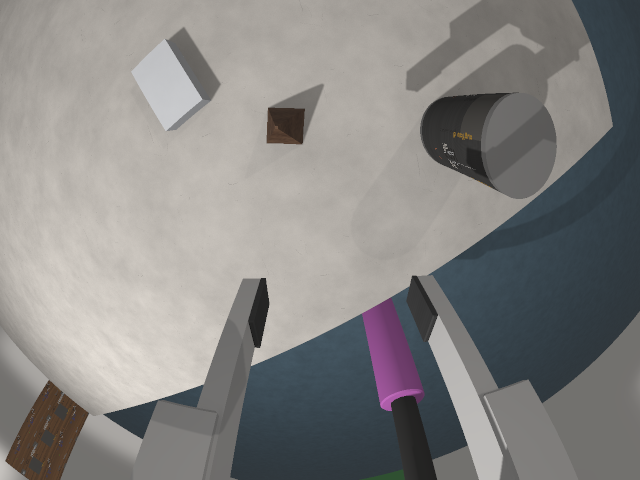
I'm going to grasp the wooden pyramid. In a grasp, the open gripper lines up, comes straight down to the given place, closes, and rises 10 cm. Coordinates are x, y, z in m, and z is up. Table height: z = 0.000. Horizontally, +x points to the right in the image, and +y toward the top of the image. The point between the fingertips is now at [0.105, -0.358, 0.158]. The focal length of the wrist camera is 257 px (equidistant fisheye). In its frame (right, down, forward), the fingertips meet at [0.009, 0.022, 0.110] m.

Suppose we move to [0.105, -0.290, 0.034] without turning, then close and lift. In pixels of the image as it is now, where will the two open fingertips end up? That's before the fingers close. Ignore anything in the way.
[289, 122] and [367, 123]

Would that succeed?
No.
